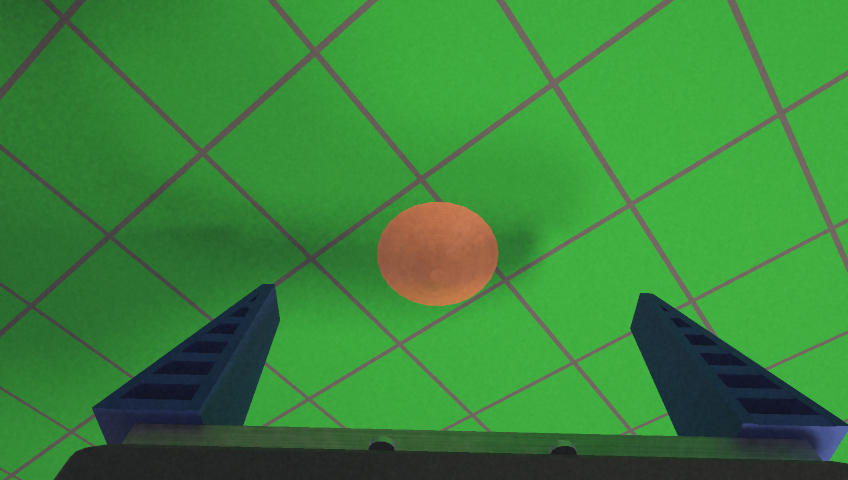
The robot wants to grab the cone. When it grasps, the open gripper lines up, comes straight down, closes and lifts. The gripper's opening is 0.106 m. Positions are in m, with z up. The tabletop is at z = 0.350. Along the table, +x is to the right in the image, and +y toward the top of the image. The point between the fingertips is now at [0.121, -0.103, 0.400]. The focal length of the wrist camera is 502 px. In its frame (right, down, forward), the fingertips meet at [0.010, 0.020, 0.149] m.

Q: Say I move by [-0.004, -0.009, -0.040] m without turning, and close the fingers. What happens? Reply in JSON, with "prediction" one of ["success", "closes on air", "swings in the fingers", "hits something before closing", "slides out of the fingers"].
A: {"prediction": "slides out of the fingers"}

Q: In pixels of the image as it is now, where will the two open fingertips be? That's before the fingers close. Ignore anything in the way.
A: [297, 257] and [579, 264]
